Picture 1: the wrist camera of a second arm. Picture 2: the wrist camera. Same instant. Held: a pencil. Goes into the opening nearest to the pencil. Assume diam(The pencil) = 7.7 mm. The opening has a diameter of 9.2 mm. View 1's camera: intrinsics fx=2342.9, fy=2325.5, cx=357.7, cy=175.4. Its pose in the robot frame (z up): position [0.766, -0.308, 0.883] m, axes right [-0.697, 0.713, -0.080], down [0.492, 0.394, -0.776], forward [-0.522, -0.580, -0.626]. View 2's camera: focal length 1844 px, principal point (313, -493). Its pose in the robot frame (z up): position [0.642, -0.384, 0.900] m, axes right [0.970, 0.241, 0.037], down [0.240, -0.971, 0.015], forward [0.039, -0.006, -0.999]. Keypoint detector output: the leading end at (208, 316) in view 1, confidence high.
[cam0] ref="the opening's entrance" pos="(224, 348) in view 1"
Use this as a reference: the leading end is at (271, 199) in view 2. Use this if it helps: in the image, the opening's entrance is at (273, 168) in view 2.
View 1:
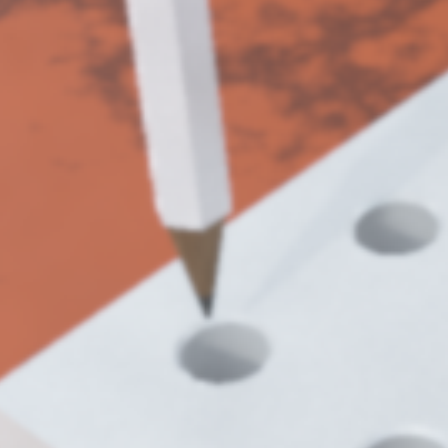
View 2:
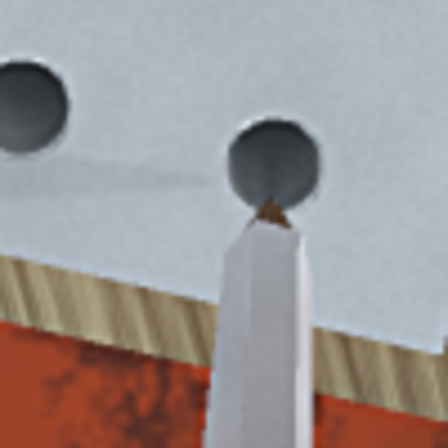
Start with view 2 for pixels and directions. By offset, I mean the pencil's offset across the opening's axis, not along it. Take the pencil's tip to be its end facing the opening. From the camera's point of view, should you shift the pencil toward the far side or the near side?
The near side
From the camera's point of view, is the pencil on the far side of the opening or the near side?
The far side
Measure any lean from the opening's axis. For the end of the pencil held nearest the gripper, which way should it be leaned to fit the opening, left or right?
right
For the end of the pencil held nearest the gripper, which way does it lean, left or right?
left
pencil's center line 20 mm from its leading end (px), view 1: (187, 157)
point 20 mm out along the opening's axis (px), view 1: (200, 196)
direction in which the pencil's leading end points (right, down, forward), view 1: [0.06, 0.80, 0.60]
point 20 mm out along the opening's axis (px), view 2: (276, 255)
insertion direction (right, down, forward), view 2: [-0.04, -0.02, 1.00]
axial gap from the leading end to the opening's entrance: 4 mm
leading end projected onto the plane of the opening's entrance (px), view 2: (271, 184)
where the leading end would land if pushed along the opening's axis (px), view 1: (212, 342)
